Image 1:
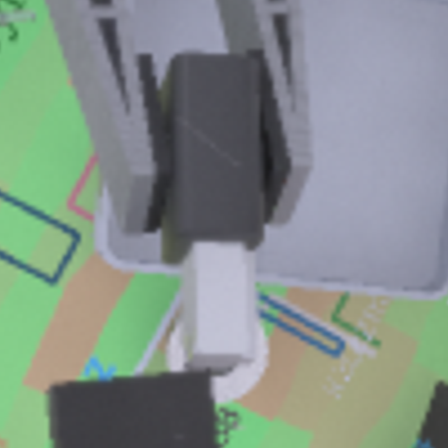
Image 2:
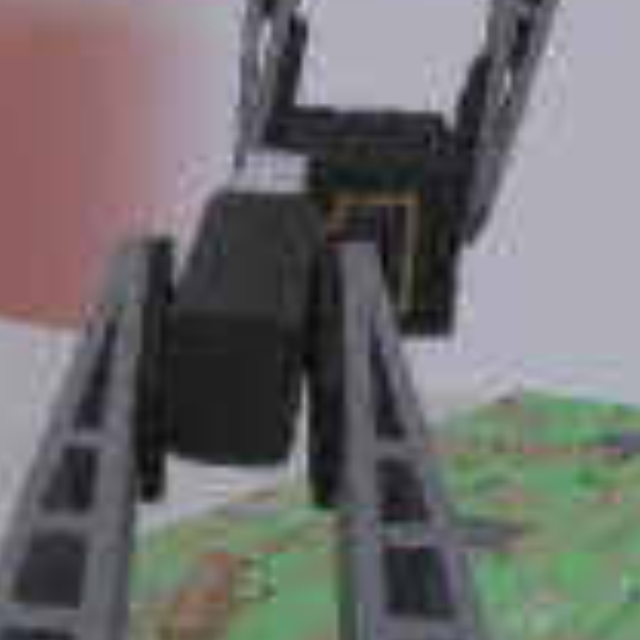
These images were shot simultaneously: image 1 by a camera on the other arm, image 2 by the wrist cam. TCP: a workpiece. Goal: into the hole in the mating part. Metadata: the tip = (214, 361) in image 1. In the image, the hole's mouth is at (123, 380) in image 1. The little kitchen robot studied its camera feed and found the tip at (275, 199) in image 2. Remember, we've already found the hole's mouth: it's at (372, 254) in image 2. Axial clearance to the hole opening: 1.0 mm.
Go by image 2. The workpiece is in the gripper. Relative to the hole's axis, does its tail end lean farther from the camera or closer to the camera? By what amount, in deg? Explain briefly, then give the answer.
Tip at (275, 199)
30 mm back along its center line: (244, 330)
If it were straight, that would be at (277, 302)
The difference has a component of 26.0 px farther from the camera
At about 9.62 px/mm, that's 26.0 / 9.62 = 2.7 mm
Its tail end leans asin(2.7 / 30) = 5° that way, so its tip points closer to the camera
Answer: farther, 5°
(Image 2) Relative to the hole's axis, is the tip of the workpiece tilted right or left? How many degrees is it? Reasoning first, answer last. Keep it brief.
Tip at (275, 199)
30 mm back along its center line: (244, 330)
If it were straight, that would be at (277, 302)
The difference has a component of 36.3 px left
At about 10.39 px/mm, that's 36.3 / 10.39 = 3.5 mm
Its tail end leans asin(3.5 / 30) = 7° that way, so its tip points right
Answer: right, 7°
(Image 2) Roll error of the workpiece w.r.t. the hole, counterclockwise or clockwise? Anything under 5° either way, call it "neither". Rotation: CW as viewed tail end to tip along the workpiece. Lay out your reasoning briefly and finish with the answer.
Across its tip, its midline runs from (237, 196) to (314, 202)
Matched to the hole, that would run from (237, 196) to (314, 202)
So it's rolled about 0°
Answer: neither
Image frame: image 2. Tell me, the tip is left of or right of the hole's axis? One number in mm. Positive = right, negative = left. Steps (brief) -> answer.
Tip at (275, 199), hole at (372, 254)
Gap along the axis ≈ 1.0 mm
Pushed straight in, it lands at (275, 196)
Its miss has a component of 91.1 px left
Scale that way ≈ 8.65 px/mm
Offset = 91.1 / 8.65 = 10.5 mm
Answer: -10.5
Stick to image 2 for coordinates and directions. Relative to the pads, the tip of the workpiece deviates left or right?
right
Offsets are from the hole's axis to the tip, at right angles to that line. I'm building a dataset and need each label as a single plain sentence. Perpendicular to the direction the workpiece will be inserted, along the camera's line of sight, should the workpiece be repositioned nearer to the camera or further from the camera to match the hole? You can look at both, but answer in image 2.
It should be repositioned further from the camera.
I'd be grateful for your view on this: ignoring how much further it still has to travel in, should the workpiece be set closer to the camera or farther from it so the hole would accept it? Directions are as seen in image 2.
farther
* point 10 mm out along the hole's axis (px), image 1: (116, 308)
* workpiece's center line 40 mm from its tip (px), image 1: (206, 86)
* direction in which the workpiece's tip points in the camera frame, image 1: [0.02, 0.99, -0.14]
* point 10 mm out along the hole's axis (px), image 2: (378, 286)
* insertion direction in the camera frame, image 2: [-0.04, -0.27, 0.96]
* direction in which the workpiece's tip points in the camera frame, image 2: [0.07, -0.36, 0.93]
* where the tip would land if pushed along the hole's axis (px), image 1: (215, 369)
